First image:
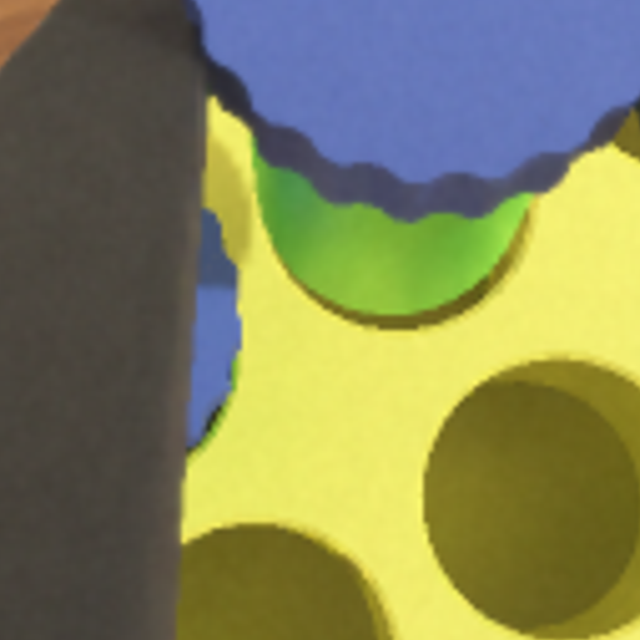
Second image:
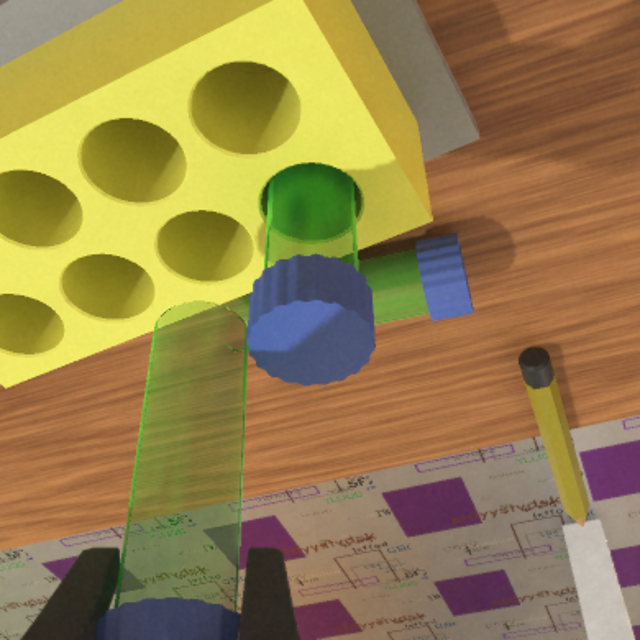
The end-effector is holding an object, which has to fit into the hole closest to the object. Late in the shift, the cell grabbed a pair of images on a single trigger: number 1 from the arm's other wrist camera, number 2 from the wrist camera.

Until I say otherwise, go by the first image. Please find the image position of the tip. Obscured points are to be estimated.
(389, 181)
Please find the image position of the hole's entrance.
(396, 193)
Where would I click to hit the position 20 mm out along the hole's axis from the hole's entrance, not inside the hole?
(411, 156)
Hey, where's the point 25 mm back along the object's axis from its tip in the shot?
(401, 112)
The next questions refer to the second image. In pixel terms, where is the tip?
(202, 329)
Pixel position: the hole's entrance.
(205, 249)
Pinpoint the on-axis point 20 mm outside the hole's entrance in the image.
(196, 316)
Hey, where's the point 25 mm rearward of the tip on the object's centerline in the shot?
(191, 440)
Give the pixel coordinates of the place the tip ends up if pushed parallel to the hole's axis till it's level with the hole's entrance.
(213, 240)
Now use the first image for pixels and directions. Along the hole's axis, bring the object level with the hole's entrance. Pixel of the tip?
(372, 226)
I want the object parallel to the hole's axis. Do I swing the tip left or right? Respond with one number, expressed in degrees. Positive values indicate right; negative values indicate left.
-1
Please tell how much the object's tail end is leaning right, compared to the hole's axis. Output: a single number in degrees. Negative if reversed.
-1
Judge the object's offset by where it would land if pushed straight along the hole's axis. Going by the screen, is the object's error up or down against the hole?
The error is down on the screen.
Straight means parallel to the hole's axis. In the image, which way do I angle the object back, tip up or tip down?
Tip up
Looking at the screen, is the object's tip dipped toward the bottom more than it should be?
Yes
